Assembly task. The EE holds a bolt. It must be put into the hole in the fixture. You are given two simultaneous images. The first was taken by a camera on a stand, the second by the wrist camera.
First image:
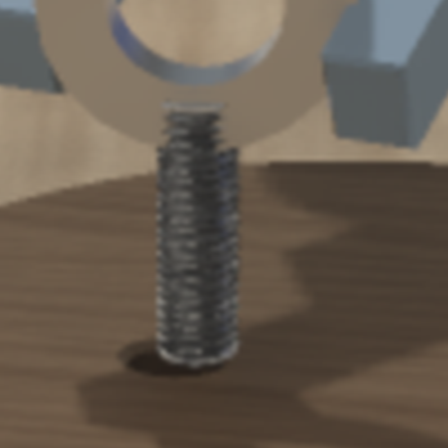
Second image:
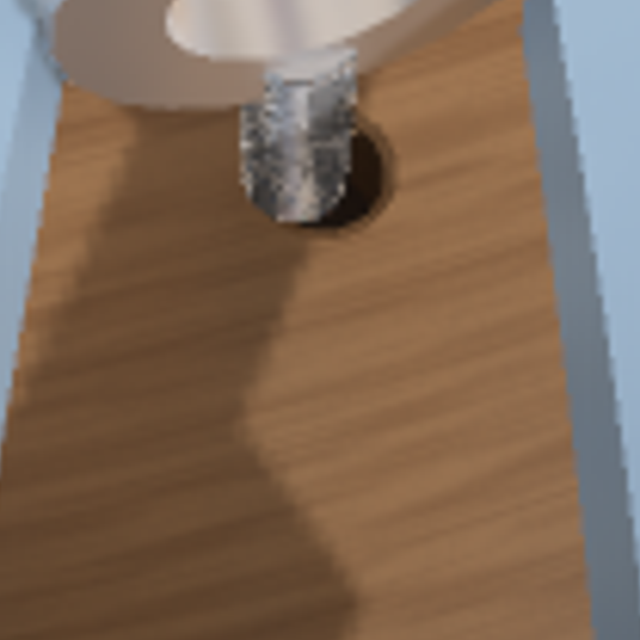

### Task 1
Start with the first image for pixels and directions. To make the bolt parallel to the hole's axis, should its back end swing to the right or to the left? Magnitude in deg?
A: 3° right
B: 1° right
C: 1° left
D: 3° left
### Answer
A

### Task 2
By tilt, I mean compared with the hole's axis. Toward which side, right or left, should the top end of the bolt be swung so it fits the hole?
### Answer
right

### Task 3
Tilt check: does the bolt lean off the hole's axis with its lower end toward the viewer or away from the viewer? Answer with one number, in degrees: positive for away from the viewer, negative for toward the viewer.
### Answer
5

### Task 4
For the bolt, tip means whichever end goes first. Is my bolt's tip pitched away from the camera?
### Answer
Yes.

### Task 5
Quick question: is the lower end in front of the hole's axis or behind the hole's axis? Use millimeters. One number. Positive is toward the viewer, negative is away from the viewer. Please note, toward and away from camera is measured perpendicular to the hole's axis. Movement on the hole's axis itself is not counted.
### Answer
0.4

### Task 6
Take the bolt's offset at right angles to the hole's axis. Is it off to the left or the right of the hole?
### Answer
right

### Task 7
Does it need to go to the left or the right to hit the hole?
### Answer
left
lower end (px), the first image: [197, 350]
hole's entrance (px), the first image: [172, 357]
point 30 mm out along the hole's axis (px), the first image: [186, 64]
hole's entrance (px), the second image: [326, 171]
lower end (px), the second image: [295, 176]
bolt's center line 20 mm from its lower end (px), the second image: [297, 73]
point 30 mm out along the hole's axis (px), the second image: [338, 52]
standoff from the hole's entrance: 1.0 mm
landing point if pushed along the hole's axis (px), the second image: [294, 179]
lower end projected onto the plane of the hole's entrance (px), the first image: [197, 359]
